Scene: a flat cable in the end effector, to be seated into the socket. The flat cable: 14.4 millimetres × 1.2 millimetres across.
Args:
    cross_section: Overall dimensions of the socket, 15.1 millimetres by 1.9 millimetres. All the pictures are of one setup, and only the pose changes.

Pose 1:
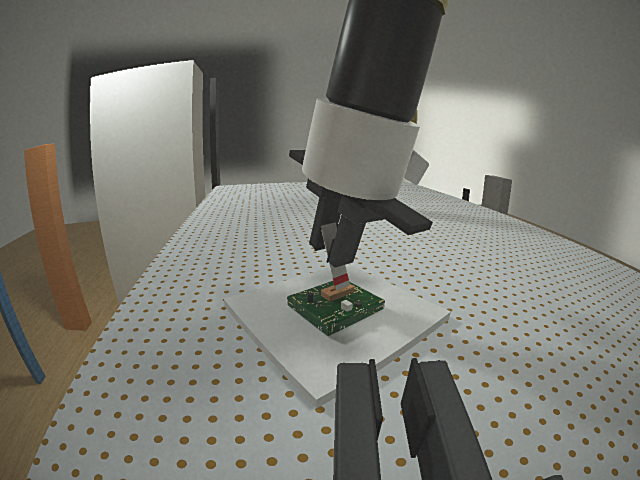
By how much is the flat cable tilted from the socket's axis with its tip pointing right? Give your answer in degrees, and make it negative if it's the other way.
15
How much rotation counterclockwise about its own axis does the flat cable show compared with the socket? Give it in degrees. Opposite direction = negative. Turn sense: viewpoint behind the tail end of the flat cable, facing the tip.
0
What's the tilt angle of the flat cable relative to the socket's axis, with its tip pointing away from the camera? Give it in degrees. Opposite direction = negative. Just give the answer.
-14
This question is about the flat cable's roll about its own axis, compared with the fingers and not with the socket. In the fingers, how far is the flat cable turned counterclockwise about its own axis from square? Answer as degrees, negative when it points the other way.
1
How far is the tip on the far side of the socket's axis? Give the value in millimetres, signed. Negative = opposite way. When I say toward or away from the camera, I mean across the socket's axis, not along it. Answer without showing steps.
-2.3
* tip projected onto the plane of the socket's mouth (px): [342, 289]
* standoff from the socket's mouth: 1.7 mm

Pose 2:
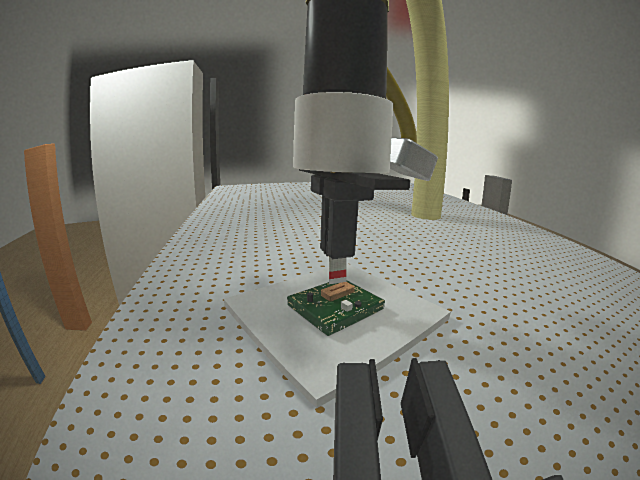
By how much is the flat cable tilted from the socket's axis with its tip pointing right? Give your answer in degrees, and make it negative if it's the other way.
2
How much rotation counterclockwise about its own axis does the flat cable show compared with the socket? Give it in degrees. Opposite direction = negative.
-16
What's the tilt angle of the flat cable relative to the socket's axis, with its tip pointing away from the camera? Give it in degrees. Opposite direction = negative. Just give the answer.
-7
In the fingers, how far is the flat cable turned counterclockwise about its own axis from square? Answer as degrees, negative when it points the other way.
0
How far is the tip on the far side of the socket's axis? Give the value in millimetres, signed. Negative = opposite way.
-2.4
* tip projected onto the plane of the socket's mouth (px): [337, 289]
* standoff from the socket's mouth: 5.9 mm

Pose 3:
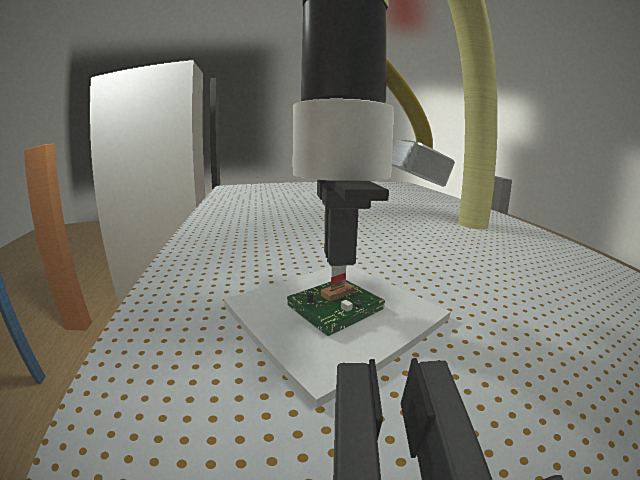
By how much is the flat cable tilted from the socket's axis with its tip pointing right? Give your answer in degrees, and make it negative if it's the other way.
0
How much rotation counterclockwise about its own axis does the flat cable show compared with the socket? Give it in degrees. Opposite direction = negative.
0
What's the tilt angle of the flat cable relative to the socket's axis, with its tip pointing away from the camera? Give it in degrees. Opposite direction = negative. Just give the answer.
0
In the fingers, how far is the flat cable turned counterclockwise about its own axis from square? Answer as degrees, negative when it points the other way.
30
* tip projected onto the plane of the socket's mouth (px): [338, 288]
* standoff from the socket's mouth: 1.8 mm

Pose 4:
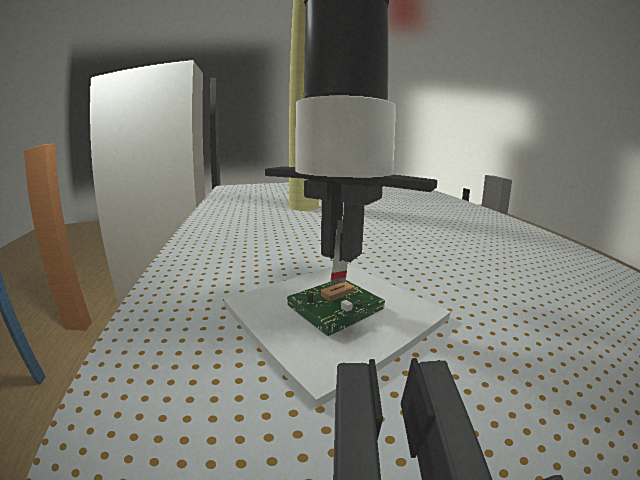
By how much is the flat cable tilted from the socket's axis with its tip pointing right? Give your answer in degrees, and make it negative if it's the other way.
-4
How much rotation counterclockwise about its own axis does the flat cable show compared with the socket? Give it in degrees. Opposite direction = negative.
-4
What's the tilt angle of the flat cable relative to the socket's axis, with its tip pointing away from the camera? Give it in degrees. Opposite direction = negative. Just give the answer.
-4
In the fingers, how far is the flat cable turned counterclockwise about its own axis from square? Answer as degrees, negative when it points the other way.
-25
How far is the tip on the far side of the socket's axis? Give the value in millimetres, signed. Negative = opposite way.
0.2
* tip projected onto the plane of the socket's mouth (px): [337, 287]
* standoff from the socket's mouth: 4.1 mm

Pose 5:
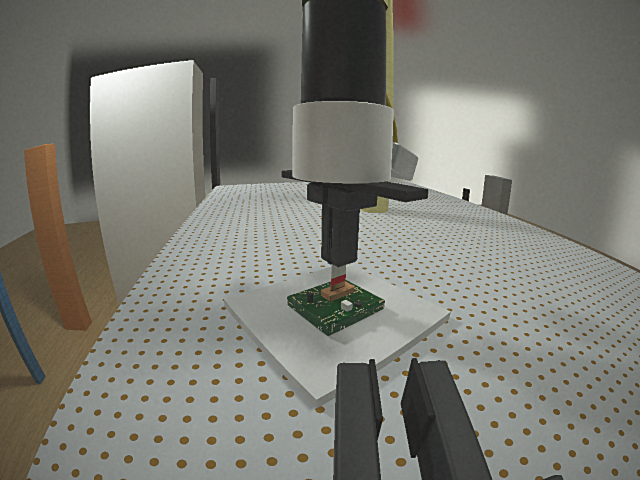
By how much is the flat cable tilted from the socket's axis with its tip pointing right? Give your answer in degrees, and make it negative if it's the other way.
0
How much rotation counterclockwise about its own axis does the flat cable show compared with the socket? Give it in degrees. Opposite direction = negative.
0
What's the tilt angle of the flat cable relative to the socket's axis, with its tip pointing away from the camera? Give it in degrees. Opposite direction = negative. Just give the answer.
0
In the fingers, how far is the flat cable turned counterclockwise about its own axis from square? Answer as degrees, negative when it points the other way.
0
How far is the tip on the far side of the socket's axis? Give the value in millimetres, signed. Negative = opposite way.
0.0
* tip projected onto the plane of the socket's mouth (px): [338, 288]
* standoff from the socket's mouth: 0.5 mm
